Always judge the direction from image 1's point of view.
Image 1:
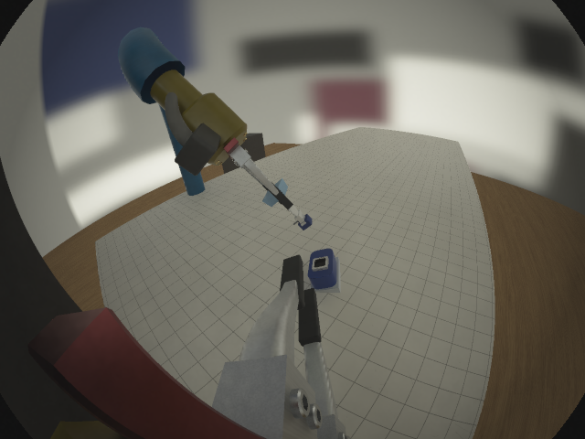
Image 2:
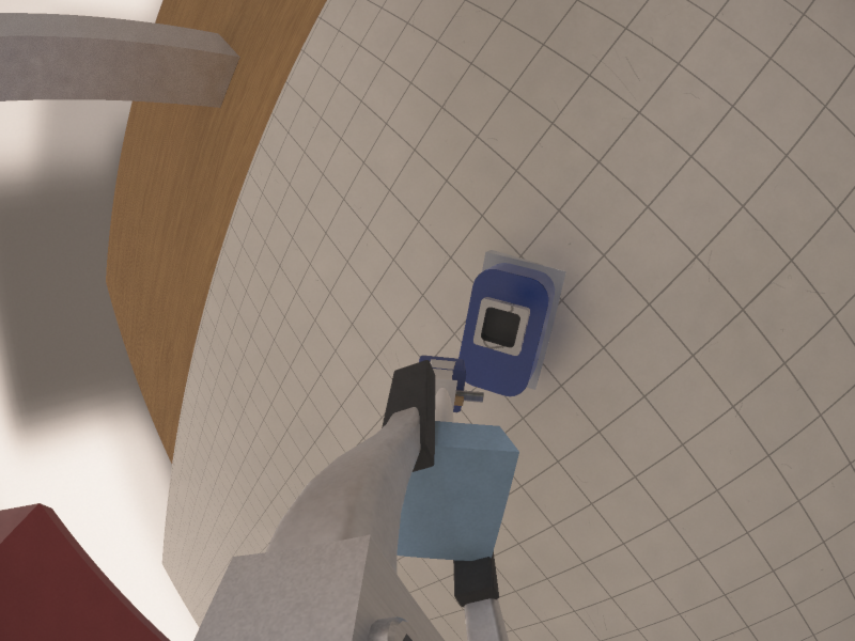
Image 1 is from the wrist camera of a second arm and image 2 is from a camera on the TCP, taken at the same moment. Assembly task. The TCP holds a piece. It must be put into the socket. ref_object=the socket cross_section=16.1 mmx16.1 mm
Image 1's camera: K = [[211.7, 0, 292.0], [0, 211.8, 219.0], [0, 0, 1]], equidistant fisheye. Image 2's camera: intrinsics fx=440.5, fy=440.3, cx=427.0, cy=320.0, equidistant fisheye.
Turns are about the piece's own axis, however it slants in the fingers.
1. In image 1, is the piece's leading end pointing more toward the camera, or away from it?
away
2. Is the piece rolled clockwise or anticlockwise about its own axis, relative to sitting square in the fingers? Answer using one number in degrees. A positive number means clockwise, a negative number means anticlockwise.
26
